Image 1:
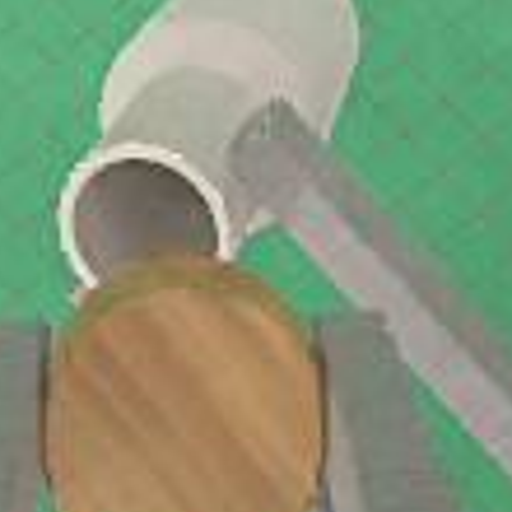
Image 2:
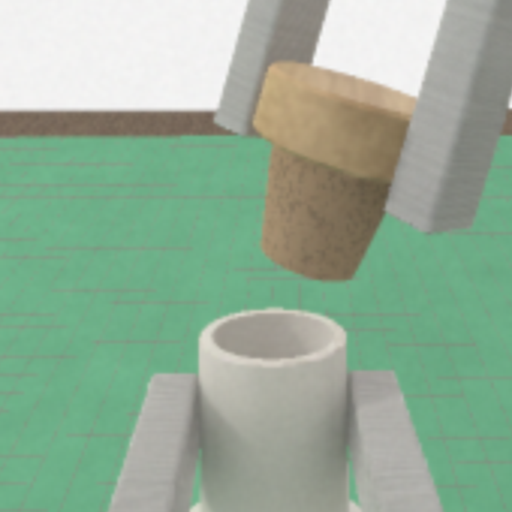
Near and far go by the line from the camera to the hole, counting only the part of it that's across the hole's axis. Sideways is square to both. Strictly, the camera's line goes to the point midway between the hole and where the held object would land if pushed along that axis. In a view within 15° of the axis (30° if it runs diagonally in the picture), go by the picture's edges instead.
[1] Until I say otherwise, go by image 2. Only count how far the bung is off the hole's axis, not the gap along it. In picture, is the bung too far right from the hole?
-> Yes
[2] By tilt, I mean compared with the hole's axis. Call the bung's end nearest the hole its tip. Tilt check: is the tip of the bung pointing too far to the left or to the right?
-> left
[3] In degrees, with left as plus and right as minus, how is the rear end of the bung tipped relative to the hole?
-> -17°
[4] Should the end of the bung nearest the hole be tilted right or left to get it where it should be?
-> right
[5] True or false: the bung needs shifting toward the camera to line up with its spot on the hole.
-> False
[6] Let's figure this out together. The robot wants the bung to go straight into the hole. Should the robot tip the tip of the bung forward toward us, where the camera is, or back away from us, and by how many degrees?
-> Forward toward us, 6 degrees.
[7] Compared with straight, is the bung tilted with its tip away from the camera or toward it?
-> It's tilted with its tip away from the camera.
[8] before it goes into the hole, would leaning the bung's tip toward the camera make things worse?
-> no
